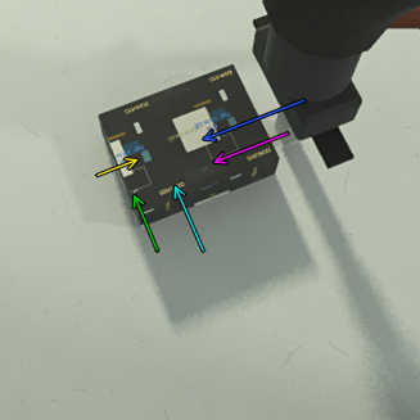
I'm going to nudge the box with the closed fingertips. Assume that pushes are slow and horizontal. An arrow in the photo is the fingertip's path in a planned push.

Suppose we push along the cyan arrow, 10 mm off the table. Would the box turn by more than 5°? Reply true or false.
true
